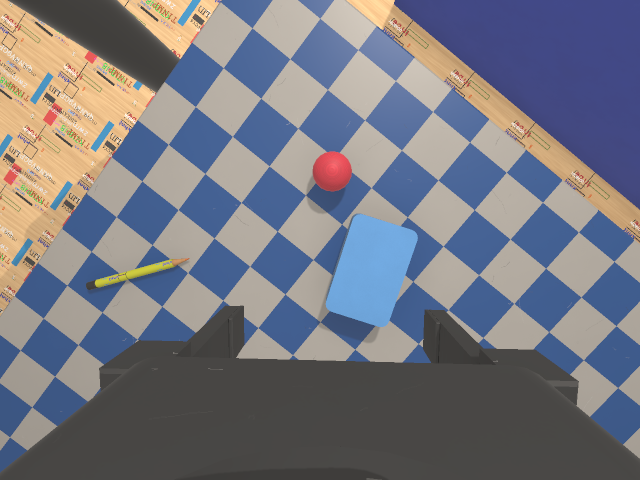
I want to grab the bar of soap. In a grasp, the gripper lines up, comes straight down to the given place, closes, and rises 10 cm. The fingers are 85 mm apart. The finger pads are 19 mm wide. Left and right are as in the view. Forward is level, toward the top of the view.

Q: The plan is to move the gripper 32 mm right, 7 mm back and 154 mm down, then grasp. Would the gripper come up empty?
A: No.

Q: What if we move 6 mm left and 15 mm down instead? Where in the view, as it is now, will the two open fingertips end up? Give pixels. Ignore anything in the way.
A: (240, 315) and (404, 318)

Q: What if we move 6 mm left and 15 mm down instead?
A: (241, 314) and (404, 318)

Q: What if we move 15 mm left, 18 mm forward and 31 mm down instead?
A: (231, 274) and (382, 276)

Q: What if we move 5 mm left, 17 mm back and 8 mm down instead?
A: (240, 352) and (408, 356)

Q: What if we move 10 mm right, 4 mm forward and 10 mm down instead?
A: (269, 311) and (439, 314)

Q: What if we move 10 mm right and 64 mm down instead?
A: (284, 291) and (414, 294)

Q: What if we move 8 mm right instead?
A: (260, 325) and (440, 329)

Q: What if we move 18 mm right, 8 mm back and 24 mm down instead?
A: (289, 324) and (446, 328)
